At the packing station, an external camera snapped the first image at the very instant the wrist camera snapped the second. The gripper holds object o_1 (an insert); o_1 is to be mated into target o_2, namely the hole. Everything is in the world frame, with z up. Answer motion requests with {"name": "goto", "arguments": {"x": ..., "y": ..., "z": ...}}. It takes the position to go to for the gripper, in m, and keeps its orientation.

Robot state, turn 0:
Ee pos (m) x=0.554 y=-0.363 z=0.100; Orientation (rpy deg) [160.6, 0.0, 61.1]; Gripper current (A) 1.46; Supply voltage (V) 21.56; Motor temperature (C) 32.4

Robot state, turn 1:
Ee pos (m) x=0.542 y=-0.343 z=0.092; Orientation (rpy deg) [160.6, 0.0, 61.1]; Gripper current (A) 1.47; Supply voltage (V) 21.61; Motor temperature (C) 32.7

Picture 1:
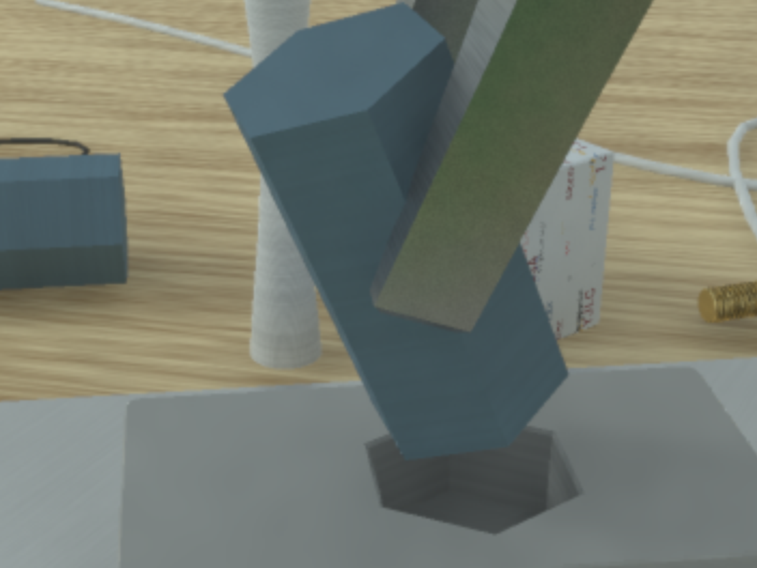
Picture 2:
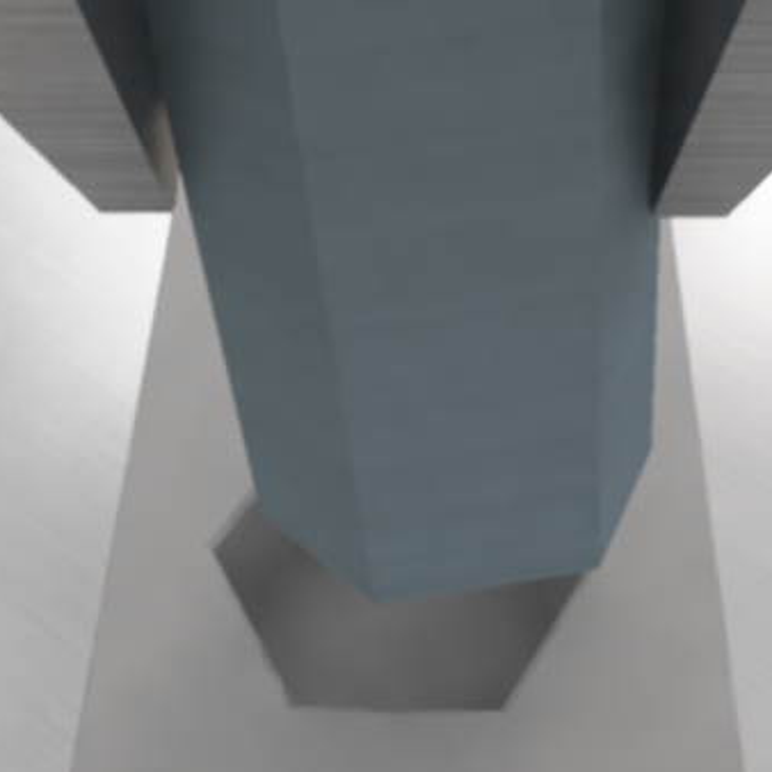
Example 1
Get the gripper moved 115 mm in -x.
{"name": "goto", "arguments": {"x": 0.427, "y": -0.343, "z": 0.092}}

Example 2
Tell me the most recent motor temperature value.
32.7 C

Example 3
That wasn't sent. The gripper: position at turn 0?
x=0.554 y=-0.363 z=0.100
